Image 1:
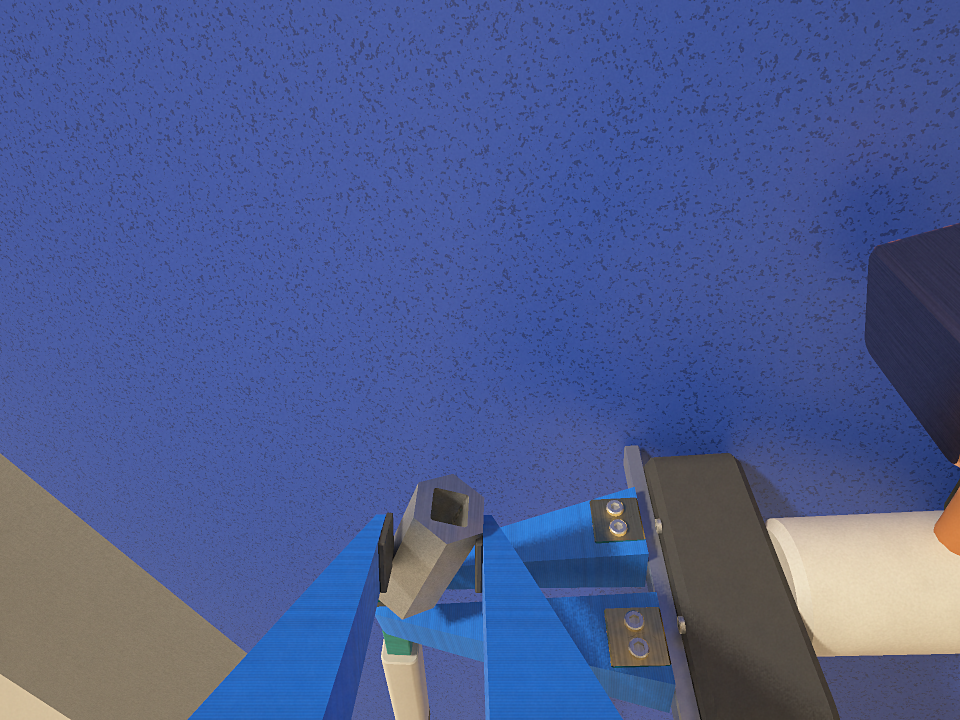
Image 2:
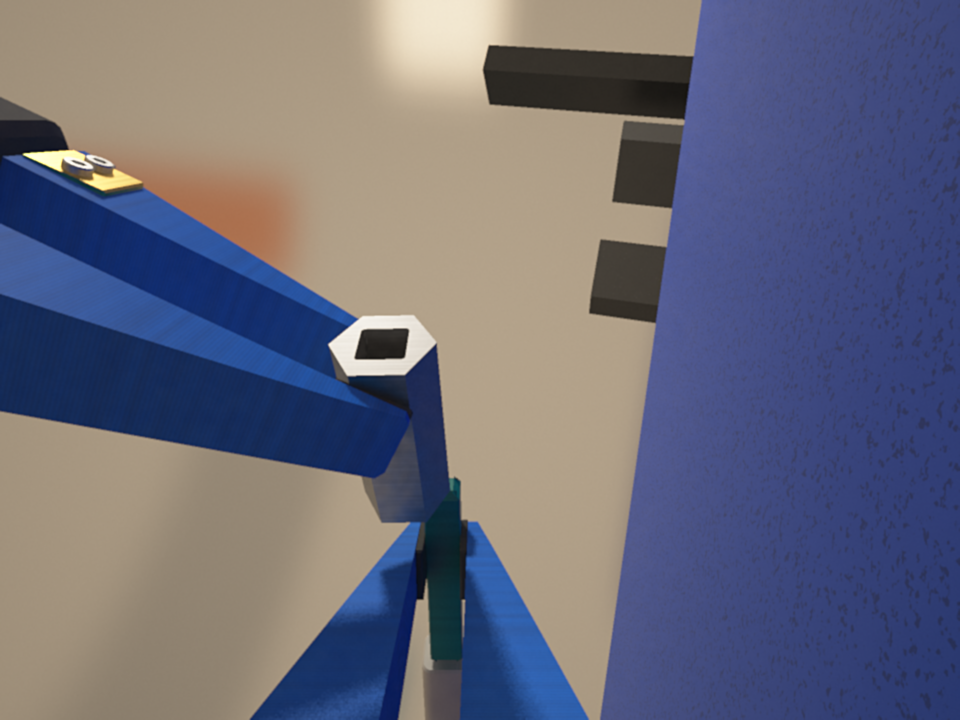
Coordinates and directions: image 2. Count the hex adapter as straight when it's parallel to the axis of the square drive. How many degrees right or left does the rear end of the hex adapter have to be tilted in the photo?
3° right.
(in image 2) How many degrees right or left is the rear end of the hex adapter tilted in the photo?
3° left.
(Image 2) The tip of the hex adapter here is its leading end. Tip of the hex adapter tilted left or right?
Right
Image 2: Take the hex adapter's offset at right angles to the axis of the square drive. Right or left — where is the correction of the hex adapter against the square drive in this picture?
Right
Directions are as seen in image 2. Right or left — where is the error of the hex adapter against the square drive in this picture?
Left
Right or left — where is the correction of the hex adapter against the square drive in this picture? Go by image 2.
Right
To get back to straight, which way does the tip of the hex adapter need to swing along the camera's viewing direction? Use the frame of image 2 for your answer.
Toward the camera
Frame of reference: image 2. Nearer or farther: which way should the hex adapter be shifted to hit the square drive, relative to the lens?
Farther
